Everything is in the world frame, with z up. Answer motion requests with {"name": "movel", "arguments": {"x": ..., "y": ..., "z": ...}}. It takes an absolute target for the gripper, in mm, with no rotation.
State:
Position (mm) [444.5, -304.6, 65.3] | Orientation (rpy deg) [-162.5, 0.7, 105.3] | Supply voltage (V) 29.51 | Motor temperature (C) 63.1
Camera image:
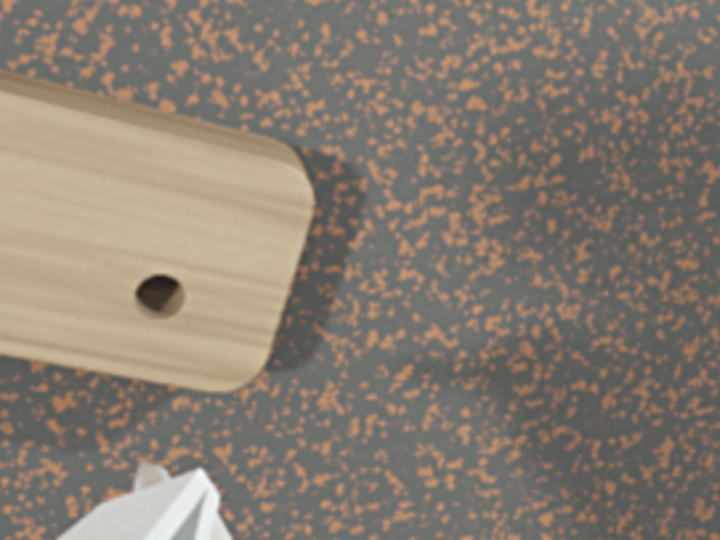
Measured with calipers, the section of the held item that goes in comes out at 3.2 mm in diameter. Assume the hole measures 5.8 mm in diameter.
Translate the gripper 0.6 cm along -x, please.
{"name": "movel", "arguments": {"x": 438.5, "y": -304.6, "z": 65.3}}

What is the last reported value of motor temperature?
63.1 C
